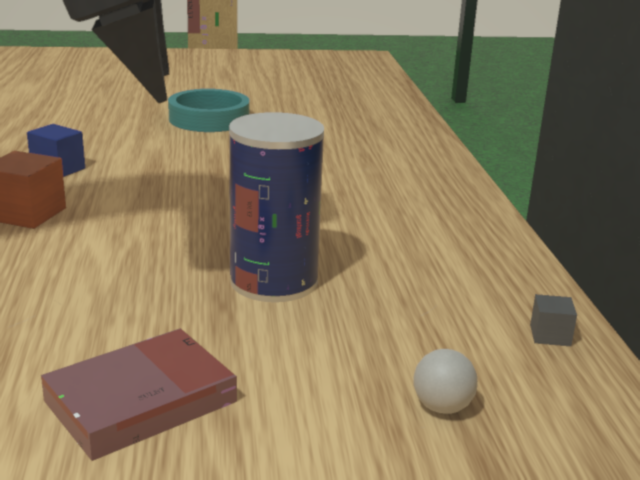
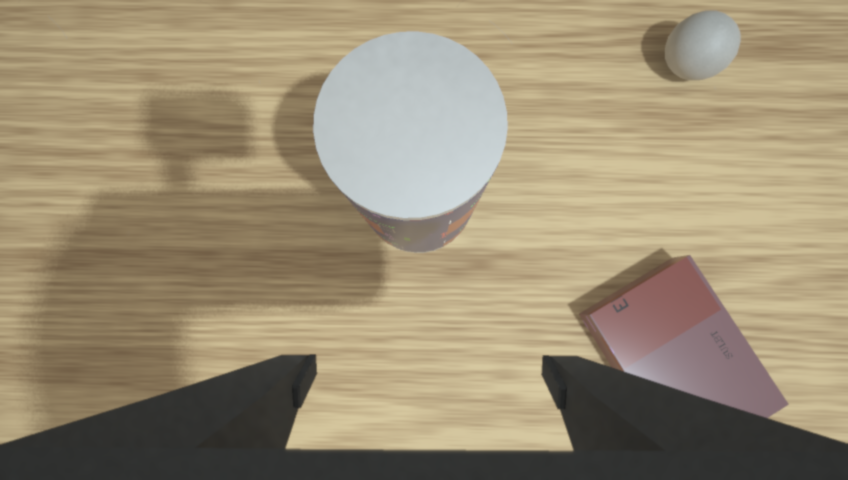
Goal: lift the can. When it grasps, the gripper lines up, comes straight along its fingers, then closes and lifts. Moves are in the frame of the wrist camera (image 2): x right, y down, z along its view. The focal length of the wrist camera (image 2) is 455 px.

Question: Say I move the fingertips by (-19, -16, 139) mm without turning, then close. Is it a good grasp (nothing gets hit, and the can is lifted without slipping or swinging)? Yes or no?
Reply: No
